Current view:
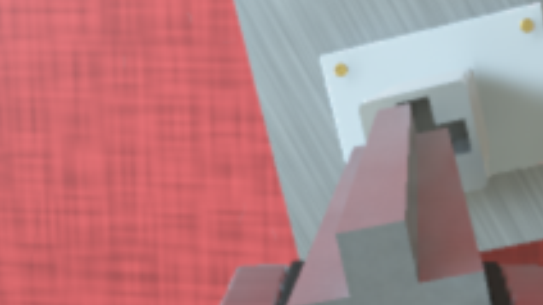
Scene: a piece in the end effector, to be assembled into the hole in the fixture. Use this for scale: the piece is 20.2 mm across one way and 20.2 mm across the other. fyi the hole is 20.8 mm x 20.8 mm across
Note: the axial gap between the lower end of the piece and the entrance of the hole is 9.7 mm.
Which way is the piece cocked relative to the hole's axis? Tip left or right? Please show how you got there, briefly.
Tip at (403, 153)
50 mm back along its center line: (399, 211)
If it were straight, that would be at (369, 200)
The difference has a component of 29.8 px right
At about 6.51 px/mm, that's 29.8 / 6.51 = 4.6 mm
Its rear end leans asin(4.6 / 50) = 5° that way, so its tip points left
Answer: left
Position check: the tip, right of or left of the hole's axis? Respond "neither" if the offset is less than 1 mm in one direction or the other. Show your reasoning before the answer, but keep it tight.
Tip at (403, 153), hole at (422, 145)
Gap along the axis ≈ 9.7 mm
Pushed straight in, it lands at (408, 146)
Its miss has a component of 14.3 px left
Scale that way ≈ 4.5 px/mm
Offset = 14.3 / 4.5 = 3.2 mm
Answer: left
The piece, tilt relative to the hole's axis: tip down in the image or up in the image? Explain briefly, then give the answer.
Tip at (403, 153)
50 mm back along its center line: (399, 211)
If it were straight, that would be at (369, 200)
The difference has a component of 11.2 px down in the image
At about 6.44 px/mm, that's 11.2 / 6.44 = 1.7 mm
Its rear end leans asin(1.7 / 50) = 2° that way, so its tip points up in the image
Answer: up
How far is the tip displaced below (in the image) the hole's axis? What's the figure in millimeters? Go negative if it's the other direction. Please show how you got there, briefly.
Tip at (403, 153), hole at (422, 145)
Gap along the axis ≈ 9.7 mm
Pushed straight in, it lands at (408, 146)
Its miss has a component of 1.8 px down in the image
Scale that way ≈ 4.48 px/mm
Offset = 1.8 / 4.48 = 0.4 mm
Answer: 0.4
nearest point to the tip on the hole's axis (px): (418, 151)
